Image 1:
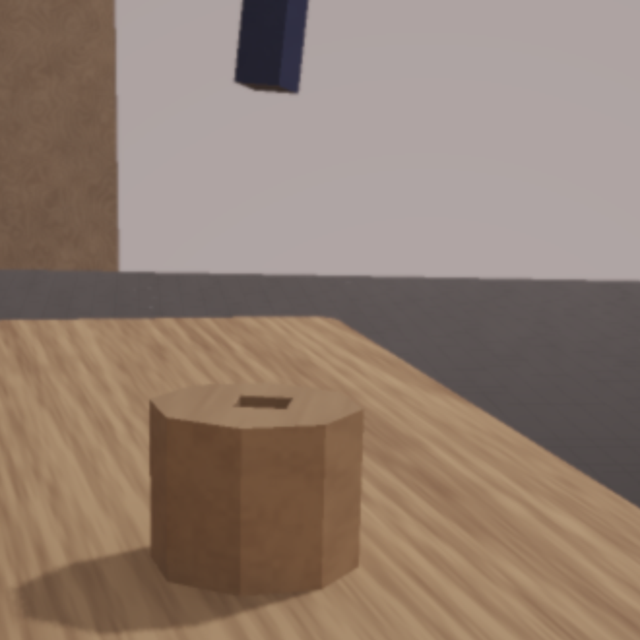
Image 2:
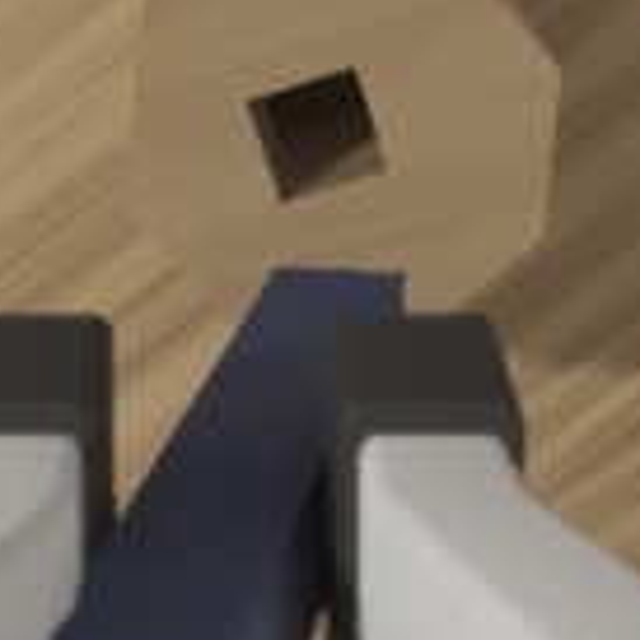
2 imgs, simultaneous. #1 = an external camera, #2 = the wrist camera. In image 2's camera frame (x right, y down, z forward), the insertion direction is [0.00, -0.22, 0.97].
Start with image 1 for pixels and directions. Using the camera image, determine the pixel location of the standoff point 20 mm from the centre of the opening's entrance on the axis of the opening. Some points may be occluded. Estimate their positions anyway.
(263, 293)
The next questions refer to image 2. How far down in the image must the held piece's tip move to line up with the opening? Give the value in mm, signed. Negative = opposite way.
-0.3
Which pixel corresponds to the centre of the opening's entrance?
(318, 137)
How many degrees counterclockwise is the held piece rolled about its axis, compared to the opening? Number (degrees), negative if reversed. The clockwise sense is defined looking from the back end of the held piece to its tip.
-18
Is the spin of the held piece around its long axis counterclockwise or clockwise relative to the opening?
Clockwise
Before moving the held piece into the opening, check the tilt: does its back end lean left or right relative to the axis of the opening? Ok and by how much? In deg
Left, 10°
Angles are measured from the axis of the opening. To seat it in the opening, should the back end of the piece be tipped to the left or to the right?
right
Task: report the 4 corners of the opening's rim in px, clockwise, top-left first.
(247, 102), (355, 67), (389, 171), (282, 205)
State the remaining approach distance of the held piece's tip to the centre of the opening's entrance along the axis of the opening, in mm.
55.8 mm
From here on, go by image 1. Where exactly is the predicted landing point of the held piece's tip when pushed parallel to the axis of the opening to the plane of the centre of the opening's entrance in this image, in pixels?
(262, 401)
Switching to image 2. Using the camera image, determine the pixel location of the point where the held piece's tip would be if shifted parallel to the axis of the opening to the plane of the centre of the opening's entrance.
(312, 140)
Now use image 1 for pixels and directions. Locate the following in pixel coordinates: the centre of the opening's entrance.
(262, 402)
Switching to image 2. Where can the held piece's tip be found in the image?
(339, 331)
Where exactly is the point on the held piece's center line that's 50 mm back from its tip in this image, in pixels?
(202, 612)
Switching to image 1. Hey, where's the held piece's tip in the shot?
(266, 88)
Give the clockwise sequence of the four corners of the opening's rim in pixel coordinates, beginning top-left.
(239, 395), (291, 397), (286, 409), (232, 406)
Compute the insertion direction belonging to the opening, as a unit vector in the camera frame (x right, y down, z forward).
[-0.04, 0.96, 0.29]
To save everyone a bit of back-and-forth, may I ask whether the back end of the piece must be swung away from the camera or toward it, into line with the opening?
Toward
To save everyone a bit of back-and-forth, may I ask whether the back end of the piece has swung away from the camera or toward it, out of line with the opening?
Away
